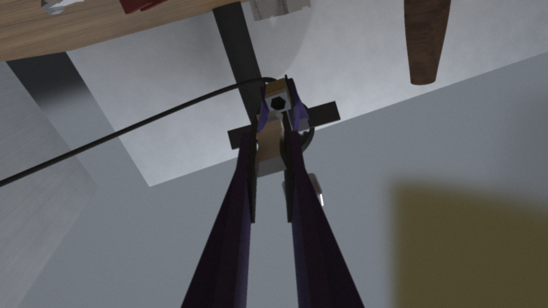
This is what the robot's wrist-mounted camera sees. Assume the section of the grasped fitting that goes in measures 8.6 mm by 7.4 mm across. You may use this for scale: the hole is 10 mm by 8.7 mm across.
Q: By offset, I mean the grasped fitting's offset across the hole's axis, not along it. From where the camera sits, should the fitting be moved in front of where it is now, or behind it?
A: behind
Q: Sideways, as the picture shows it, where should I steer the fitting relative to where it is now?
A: Further right
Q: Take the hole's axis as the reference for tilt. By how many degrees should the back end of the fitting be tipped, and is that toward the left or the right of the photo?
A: 3°, toward the right.
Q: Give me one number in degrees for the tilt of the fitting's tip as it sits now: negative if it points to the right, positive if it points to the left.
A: -3°
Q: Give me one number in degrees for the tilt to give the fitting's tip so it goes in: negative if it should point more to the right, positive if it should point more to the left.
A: +3°
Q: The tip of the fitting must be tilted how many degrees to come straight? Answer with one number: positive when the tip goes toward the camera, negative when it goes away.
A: +2°
